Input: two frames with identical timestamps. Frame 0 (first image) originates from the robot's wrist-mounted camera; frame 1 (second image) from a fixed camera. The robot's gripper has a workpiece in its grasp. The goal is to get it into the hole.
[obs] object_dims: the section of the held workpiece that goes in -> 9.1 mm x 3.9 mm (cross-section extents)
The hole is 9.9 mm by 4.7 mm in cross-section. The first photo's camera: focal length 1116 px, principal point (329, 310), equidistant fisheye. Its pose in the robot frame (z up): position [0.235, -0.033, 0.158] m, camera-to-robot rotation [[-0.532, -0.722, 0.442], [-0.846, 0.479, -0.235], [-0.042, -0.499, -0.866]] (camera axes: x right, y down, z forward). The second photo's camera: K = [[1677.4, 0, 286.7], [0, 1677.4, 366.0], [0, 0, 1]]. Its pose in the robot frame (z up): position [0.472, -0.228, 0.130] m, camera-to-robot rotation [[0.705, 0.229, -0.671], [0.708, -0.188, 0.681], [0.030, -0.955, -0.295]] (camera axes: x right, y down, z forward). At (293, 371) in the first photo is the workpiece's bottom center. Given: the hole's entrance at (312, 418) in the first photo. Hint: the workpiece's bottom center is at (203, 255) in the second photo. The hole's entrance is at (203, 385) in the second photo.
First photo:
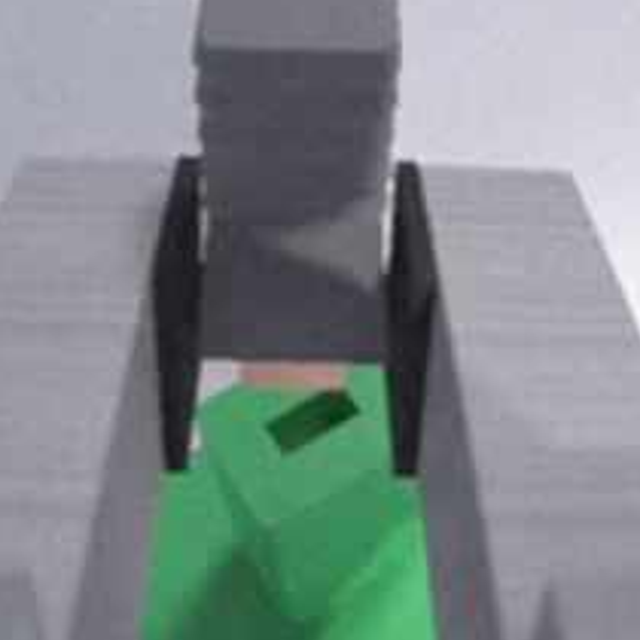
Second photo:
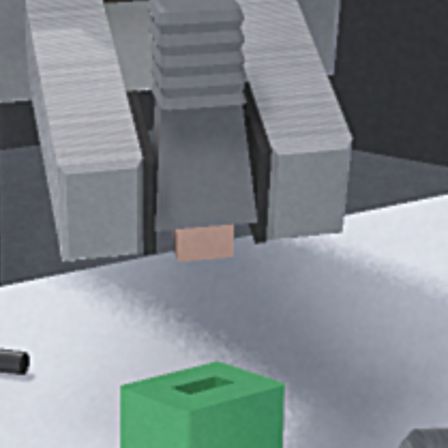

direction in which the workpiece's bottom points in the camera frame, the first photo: [-0.03, 0.63, 0.78]
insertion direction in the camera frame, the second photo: [-0.03, 0.96, 0.29]
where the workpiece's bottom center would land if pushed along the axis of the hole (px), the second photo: (201, 376)
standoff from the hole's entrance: 20 mm
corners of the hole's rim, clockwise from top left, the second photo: (170, 387), (215, 375), (235, 382), (189, 394)
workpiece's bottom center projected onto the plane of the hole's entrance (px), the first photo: (306, 457)
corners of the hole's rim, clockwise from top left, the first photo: (262, 424), (339, 380), (362, 412), (284, 457)
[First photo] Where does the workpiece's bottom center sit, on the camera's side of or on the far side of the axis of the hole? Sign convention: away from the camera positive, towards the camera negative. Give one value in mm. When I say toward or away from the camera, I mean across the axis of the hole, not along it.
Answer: -4
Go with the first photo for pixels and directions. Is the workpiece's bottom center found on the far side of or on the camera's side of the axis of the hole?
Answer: camera's side
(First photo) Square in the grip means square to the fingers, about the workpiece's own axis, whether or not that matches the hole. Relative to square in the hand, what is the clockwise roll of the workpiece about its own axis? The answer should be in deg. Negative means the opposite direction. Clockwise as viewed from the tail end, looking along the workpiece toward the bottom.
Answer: 0.3
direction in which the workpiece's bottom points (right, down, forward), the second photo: [0.01, 0.89, 0.45]
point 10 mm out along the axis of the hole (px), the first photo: (306, 377)
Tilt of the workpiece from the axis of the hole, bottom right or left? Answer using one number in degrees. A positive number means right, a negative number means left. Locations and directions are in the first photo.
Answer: -5.5
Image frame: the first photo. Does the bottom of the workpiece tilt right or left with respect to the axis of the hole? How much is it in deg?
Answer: left, 5.5°
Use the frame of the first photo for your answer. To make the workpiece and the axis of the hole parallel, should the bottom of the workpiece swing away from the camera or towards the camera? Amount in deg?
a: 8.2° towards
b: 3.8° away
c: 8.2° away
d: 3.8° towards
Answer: c
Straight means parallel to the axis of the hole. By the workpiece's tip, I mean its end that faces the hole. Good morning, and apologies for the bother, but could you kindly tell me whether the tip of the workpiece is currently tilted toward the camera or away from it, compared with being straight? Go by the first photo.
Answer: Toward
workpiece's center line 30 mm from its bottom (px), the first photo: (296, 123)
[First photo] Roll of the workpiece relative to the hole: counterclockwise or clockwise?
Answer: clockwise
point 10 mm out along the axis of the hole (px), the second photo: (203, 325)
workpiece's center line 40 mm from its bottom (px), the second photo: (195, 8)
